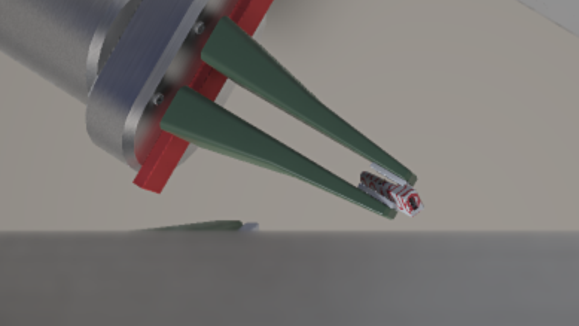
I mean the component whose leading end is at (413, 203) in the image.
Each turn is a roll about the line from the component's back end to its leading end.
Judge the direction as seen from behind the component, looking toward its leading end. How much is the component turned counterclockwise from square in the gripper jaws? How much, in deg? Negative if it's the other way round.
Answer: 27
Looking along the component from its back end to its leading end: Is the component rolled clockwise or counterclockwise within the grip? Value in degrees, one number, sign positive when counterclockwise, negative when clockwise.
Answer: 27
